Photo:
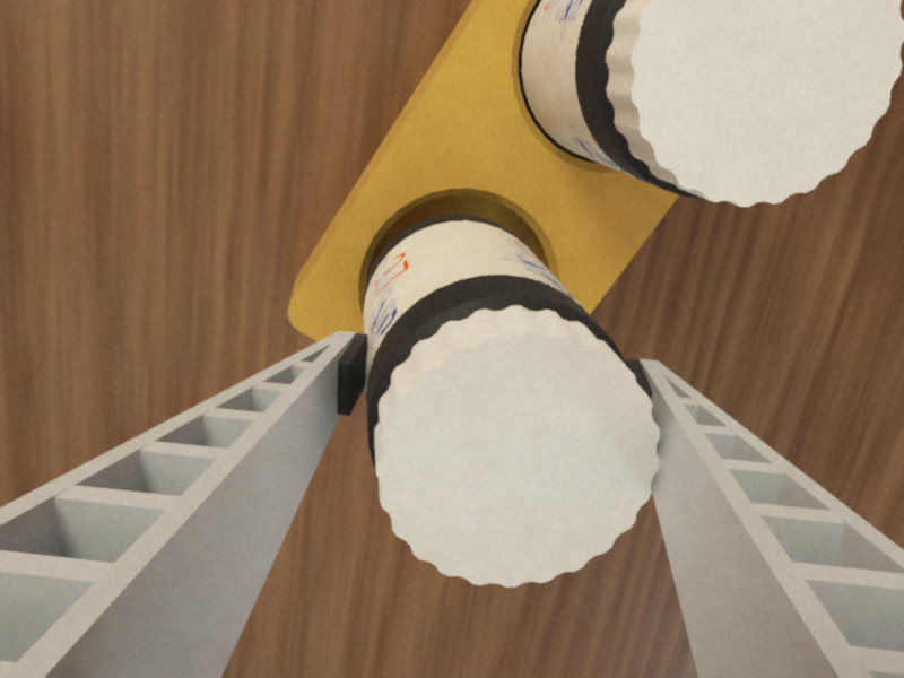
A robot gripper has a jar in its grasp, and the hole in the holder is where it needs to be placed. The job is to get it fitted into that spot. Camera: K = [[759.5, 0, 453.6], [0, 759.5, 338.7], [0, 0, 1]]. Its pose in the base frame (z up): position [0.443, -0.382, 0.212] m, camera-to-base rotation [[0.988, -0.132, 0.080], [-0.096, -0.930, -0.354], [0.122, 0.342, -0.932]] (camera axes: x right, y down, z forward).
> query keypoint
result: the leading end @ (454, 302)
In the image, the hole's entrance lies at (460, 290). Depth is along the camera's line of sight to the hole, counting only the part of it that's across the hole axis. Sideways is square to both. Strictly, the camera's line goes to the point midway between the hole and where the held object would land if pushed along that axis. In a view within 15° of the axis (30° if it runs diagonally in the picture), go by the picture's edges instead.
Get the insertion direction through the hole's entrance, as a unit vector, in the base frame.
[0.00, 0.00, -1.00]
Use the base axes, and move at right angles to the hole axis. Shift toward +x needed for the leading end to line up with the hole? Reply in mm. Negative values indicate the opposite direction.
2
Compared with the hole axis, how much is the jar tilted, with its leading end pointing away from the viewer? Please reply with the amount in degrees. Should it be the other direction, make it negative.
0
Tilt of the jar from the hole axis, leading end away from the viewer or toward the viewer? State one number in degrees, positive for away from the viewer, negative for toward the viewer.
0
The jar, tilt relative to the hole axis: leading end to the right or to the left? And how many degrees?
0°
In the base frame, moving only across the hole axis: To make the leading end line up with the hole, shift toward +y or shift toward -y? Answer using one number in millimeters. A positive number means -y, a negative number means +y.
-2
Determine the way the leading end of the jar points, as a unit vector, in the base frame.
[0.00, 0.00, -1.00]
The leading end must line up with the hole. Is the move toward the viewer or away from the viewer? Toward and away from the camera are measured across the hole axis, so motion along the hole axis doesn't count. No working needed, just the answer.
Toward
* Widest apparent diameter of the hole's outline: 187 px
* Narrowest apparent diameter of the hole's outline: 177 px
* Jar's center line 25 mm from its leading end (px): (467, 335)
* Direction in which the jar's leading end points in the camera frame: [-0.12, -0.34, 0.93]
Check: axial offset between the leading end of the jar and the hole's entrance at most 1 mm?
No
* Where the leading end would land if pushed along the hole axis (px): (452, 298)
